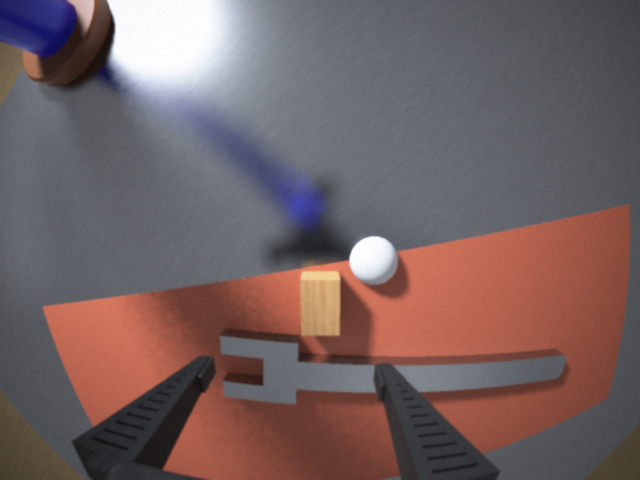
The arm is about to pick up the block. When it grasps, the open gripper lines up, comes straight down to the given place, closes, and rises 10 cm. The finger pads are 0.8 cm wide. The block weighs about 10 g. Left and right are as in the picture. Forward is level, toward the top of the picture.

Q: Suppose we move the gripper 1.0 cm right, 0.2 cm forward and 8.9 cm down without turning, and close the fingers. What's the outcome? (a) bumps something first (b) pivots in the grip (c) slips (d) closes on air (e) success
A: e

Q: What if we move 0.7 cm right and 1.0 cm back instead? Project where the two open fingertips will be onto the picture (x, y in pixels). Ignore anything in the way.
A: (233, 386) and (388, 391)

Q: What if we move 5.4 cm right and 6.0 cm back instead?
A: (346, 471) and (469, 459)
